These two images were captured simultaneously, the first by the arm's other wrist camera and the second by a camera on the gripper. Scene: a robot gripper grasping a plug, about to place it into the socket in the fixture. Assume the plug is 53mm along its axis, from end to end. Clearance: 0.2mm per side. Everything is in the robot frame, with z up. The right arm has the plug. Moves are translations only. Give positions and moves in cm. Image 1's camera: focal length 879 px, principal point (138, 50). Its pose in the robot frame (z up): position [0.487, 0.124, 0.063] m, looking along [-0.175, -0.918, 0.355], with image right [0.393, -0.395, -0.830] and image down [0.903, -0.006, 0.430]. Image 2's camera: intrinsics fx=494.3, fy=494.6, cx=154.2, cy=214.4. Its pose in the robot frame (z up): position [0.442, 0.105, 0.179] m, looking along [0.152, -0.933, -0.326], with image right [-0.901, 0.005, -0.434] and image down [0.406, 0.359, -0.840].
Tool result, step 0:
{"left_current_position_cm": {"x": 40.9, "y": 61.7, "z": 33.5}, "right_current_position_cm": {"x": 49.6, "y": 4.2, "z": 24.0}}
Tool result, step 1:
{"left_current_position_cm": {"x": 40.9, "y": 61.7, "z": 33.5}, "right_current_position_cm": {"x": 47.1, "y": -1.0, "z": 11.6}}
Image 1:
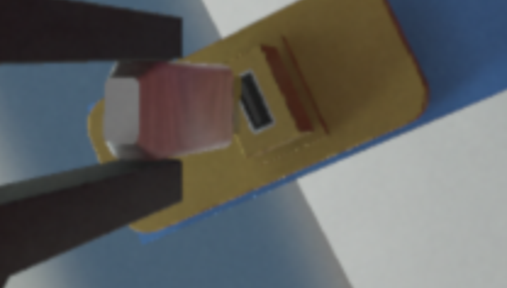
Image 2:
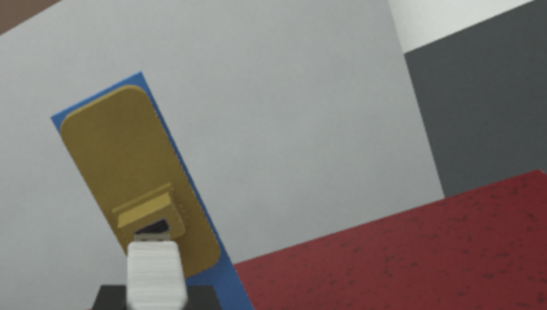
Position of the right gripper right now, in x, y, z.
{"x": 47.1, "y": -1.0, "z": 11.6}
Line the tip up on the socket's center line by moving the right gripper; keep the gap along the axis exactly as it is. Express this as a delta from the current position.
{"x": 0.0, "y": 0.0, "z": -0.1}
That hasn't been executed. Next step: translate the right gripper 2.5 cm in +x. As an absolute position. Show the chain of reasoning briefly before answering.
Now at {"x": 47.1, "y": -1.0, "z": 11.6}
Move by {"x": 2.5, "y": 0.0, "z": 0.0}
x: 47.1 + 2.5 = 49.6
y: -1.0 + 0.0 = -1.0
z: 11.6 + 0.0 = 11.6
Final answer: {"x": 49.6, "y": -1.0, "z": 11.6}
